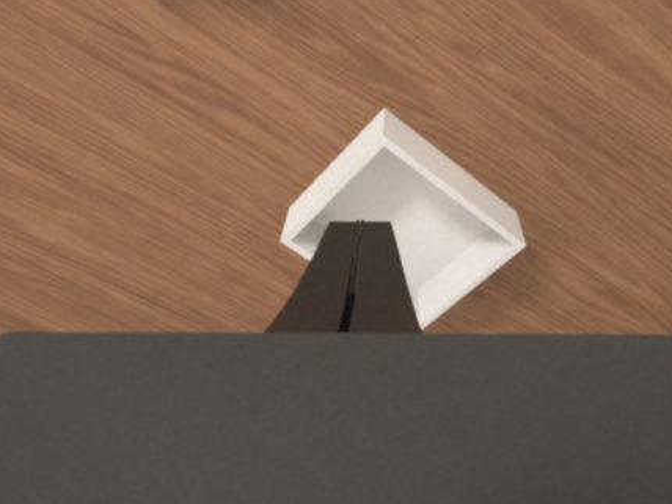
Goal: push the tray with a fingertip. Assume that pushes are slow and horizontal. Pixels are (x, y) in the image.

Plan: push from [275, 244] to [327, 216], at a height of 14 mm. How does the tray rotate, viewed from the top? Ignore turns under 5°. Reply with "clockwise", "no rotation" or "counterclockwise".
clockwise
